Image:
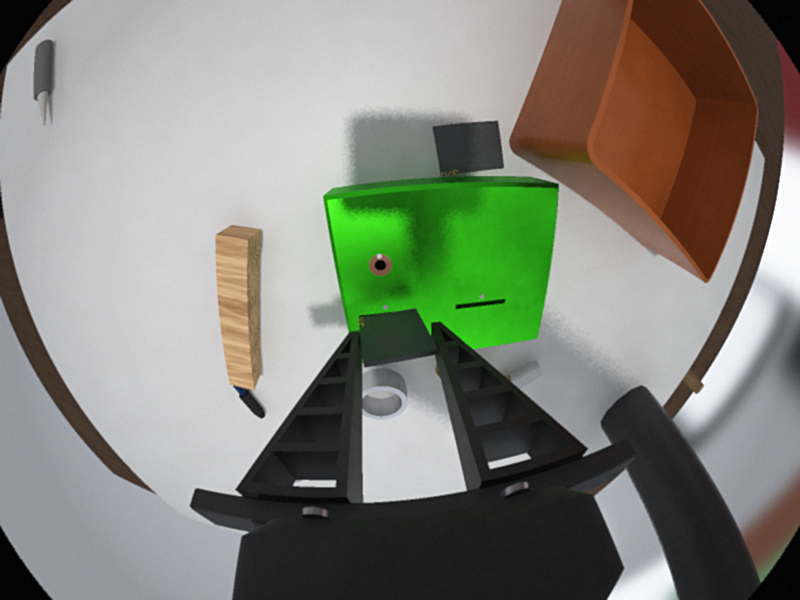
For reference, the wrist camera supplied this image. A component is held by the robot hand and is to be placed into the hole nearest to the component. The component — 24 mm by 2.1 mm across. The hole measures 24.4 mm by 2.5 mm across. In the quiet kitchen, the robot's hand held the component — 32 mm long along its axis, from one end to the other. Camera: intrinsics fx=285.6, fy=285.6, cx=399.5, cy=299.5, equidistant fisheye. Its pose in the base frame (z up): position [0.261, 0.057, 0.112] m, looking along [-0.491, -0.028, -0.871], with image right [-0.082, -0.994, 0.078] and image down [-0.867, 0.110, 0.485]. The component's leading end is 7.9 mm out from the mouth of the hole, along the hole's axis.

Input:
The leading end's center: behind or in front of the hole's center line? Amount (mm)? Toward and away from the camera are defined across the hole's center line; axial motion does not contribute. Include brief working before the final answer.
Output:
Leading end at (387, 314), hole at (386, 314)
Gap along the axis ≈ 7.9 mm
Pushed straight in, it lands at (386, 305)
Its miss has a component of 9.6 px toward the viewer
Scale that way ≈ 1.95 px/mm
Offset = 9.6 / 1.95 = 4.9 mm
So: 4.9 mm in front

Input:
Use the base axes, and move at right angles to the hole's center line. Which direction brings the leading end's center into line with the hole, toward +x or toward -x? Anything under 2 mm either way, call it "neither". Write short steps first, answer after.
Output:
Move to the right ≈ -0.4 mm, along [-0.04, -1.00, 0.00]
Move away from the viewer ≈ 4.9 mm, along [-1.00, 0.04, 0.00]
x: -0.4 × -0.04 + 4.9 × -1.0 = -4.9 mm
So: -x

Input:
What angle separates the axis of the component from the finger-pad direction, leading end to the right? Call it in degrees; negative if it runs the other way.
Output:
-6

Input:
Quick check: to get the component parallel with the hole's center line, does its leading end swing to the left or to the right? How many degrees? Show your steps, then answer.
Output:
Leading end at (387, 314)
30 mm back along its center line: (400, 355)
If it were straight, that would be at (391, 363)
The difference has a component of 9.6 px to the right
At about 3.11 px/mm, that's 9.6 / 3.11 = 3.1 mm
Its tail end leans asin(3.1 / 30) = 6° that way, so its leading end points to the left
So: 6° right

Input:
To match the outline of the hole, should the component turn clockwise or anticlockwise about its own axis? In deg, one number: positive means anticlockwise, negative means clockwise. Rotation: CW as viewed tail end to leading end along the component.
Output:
0

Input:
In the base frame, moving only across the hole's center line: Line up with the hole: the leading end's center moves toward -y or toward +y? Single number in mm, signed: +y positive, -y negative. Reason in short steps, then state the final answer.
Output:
Move to the right ≈ -0.4 mm, along [-0.04, -1.00, 0.00]
Move away from the viewer ≈ 4.9 mm, along [-1.00, 0.04, 0.00]
y: -0.4 × -1.0 + 4.9 × 0.04 = 0.6 mm
So: 0.6

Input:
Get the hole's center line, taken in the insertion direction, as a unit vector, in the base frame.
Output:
[0.00, 0.00, -1.00]

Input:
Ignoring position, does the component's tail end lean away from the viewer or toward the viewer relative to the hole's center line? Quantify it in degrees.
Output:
6° toward

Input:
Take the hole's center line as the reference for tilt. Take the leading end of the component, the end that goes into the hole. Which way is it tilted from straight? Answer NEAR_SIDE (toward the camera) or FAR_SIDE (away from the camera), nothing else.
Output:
FAR_SIDE

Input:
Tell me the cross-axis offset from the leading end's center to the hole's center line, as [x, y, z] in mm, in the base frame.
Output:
[-4.9, 0.6, 0.0]

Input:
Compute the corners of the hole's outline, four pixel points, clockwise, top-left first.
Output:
(358, 315), (413, 309), (414, 314), (359, 320)

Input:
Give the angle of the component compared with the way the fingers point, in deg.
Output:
9

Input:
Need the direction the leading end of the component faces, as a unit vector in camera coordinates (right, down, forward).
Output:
[-0.18, -0.39, 0.91]
